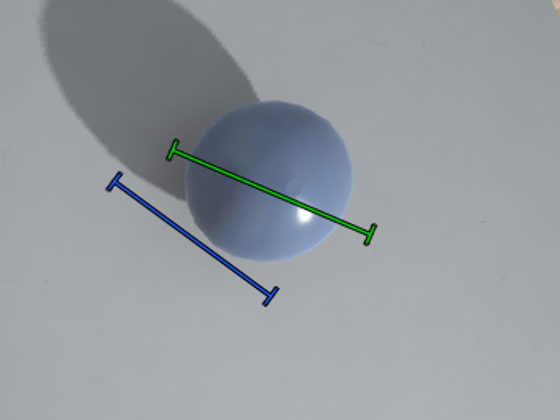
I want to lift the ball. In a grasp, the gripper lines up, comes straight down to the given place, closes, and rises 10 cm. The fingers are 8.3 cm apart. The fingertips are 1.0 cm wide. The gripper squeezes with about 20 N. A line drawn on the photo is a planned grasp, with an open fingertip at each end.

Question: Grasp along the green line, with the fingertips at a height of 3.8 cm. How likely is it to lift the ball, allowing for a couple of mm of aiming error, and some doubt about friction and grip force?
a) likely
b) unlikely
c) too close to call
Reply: a
